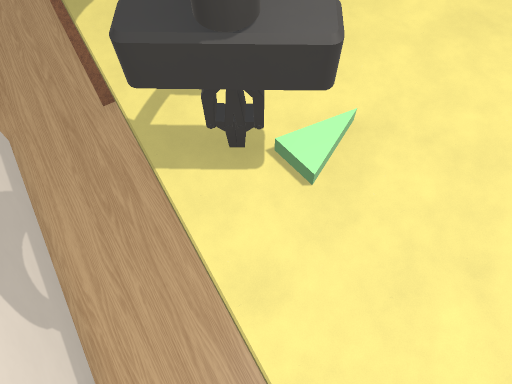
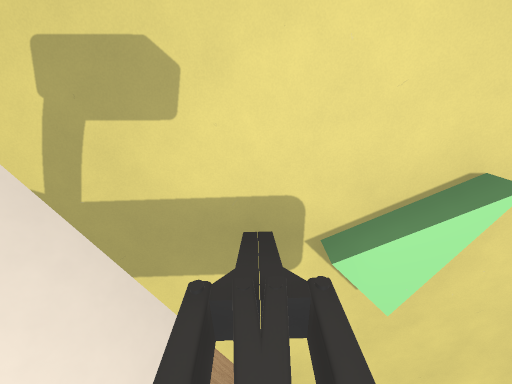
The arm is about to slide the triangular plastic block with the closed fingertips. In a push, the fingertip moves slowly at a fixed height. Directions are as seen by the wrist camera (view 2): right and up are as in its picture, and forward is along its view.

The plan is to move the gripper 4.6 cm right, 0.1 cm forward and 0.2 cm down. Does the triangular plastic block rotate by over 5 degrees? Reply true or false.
false
